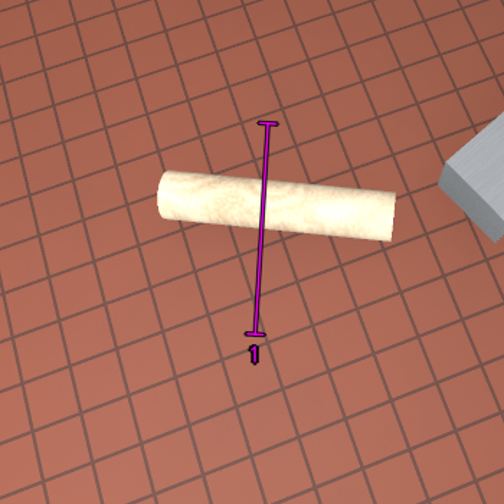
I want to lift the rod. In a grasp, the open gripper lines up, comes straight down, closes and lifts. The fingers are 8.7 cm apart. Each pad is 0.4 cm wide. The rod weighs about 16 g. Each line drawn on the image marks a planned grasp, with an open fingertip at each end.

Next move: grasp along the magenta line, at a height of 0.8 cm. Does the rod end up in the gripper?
Yes.
